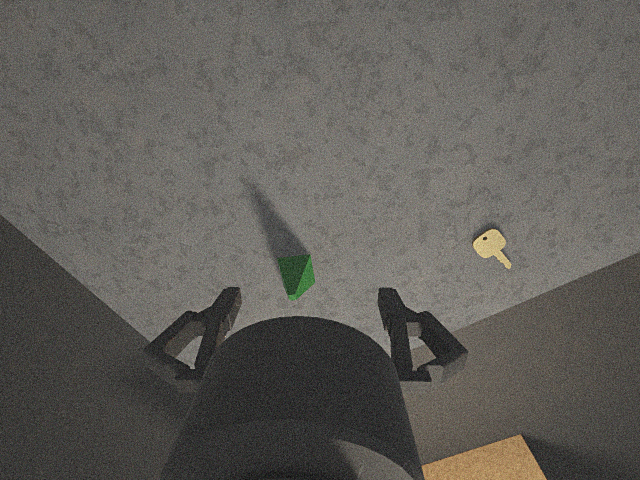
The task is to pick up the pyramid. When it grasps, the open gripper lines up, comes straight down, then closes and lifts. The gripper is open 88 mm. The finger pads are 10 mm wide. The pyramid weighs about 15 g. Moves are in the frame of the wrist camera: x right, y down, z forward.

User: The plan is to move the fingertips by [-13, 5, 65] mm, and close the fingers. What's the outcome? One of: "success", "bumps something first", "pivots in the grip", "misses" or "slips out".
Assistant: success
